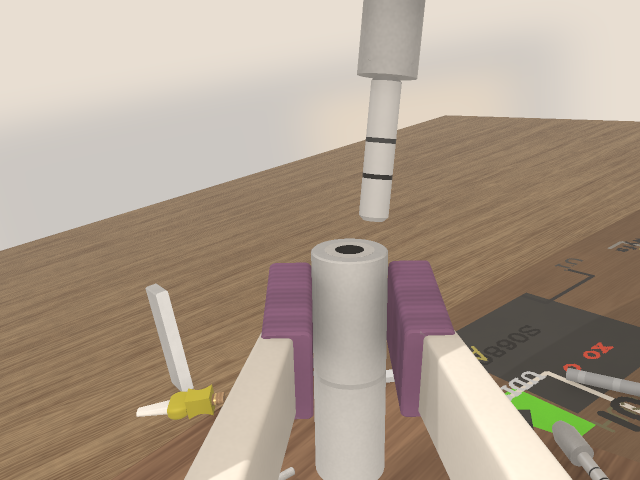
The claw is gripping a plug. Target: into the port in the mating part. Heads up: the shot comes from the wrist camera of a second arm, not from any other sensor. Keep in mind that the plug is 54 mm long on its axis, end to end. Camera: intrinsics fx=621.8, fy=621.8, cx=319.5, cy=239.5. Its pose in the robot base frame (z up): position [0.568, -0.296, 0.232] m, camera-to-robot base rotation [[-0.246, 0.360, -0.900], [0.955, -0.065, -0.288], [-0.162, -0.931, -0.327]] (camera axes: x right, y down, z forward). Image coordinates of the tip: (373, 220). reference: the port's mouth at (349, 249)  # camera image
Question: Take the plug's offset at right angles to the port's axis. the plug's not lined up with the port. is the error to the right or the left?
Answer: to the right

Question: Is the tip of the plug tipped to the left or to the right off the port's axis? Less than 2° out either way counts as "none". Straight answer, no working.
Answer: left

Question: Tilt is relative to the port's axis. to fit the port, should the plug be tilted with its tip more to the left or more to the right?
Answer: right

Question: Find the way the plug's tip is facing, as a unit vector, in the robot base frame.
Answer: [0.22, -0.19, -0.96]

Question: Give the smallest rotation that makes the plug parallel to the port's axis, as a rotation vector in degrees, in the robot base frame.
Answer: [3, 9, -1]

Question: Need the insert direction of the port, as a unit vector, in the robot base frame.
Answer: [0.07, -0.13, -0.99]

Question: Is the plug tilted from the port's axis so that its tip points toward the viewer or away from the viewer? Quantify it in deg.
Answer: toward, 8°

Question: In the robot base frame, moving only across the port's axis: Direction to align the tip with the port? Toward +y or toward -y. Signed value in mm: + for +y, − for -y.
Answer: -7.3

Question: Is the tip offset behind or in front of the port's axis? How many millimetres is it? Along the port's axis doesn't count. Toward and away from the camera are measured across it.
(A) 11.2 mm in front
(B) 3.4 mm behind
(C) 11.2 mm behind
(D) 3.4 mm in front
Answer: A

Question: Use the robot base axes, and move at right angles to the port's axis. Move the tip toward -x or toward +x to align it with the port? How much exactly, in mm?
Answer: -x, 10.0 mm

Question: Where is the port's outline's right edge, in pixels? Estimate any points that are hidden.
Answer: (364, 249)

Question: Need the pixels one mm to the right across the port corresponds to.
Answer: 4.2

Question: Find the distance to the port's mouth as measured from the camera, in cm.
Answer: 14.8 cm

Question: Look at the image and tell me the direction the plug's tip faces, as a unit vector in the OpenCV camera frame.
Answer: [-0.08, 0.98, 0.17]

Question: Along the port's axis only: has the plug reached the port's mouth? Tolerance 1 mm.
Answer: no

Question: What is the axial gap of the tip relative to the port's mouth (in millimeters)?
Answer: 10.4 mm

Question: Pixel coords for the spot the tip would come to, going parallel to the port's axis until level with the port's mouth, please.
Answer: (372, 265)

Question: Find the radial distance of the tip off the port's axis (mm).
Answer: 12.4 mm
